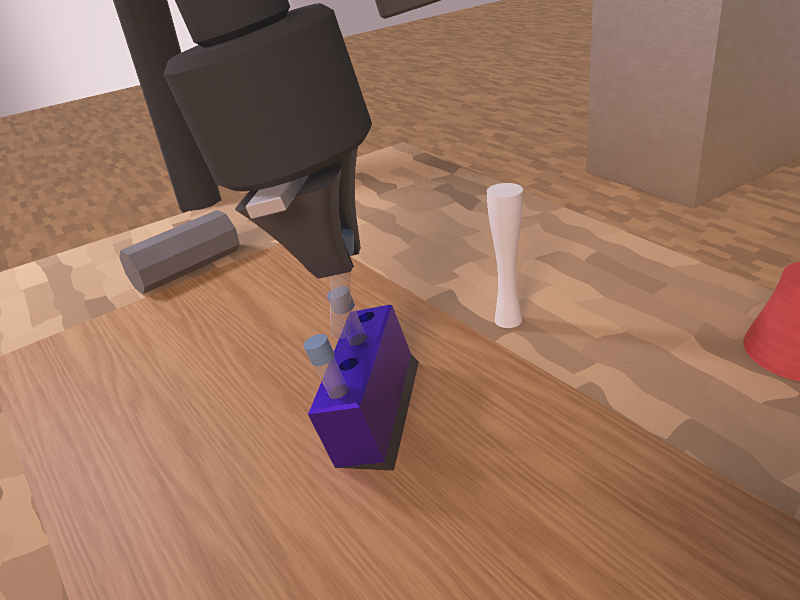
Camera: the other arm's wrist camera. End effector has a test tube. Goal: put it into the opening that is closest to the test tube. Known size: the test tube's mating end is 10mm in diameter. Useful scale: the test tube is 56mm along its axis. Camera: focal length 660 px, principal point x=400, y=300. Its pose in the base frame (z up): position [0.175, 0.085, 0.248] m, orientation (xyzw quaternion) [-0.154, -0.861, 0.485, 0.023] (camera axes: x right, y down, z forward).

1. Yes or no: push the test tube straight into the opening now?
No. Tilt the test tube's back end 21.6° left, pivoting on its leading end. Shift the test tube 1.9 mm left and 3.3 mm towards the camera. Then push it straight in.
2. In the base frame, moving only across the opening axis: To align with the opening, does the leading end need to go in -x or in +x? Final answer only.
+x
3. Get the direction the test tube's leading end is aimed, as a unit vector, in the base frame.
[0.19, 0.06, -0.98]
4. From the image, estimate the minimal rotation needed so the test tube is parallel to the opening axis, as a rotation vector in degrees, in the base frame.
[2, 22, 2]
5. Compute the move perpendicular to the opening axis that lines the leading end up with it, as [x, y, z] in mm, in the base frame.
[1.8, 3.3, 0.0]
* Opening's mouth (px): x=348, y=364
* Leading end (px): x=339, y=334
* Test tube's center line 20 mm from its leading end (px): x=340, y=299
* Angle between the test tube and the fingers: 21.4°
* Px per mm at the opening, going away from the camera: 1.0
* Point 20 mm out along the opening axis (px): x=335, y=333
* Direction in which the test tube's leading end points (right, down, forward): [-0.06, 0.90, 0.43]
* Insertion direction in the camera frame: [0.31, 0.82, 0.48]
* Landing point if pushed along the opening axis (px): x=350, y=359
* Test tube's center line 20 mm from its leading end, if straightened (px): x=325, y=303
